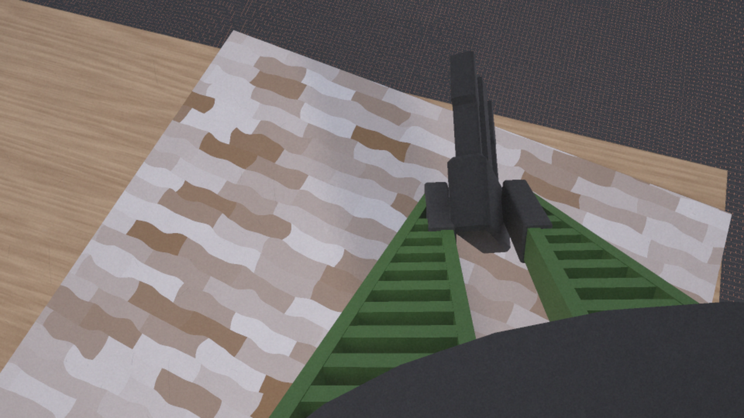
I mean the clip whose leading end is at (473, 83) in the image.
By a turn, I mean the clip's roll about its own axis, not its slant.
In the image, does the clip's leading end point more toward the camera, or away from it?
Away

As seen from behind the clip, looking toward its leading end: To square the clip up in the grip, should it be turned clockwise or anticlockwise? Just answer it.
Clockwise

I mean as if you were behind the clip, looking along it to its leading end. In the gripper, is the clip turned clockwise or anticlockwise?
Anticlockwise
